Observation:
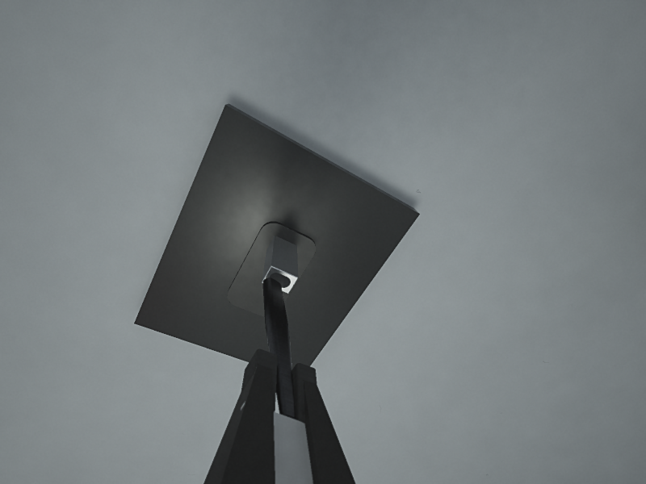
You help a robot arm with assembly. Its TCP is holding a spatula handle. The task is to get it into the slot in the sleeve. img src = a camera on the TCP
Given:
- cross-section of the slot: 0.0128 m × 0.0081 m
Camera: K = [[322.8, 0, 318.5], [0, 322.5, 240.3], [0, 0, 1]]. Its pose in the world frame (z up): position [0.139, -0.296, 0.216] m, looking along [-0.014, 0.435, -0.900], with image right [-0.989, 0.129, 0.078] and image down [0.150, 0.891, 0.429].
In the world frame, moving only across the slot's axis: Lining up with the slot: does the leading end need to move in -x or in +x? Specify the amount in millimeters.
-x, 4.7 mm
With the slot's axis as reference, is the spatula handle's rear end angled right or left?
Right
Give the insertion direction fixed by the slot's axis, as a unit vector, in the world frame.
[0.00, 0.00, -1.00]
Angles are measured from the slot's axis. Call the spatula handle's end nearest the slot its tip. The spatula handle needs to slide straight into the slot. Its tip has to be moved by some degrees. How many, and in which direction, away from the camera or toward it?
8 degrees, toward the camera.
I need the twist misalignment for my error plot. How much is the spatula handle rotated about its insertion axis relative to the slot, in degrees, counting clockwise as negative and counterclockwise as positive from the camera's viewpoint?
-6°
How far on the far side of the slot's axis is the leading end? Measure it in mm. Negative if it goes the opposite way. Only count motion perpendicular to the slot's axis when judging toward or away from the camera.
0.8
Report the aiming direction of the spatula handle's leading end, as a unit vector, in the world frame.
[0.13, 0.11, -0.99]
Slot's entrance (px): (279, 280)
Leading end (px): (271, 281)
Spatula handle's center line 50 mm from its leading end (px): (277, 331)
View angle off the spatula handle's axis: 25°
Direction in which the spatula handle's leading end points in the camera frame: [-0.19, -0.31, 0.93]
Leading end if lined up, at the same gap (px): (279, 280)
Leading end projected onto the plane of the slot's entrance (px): (271, 281)
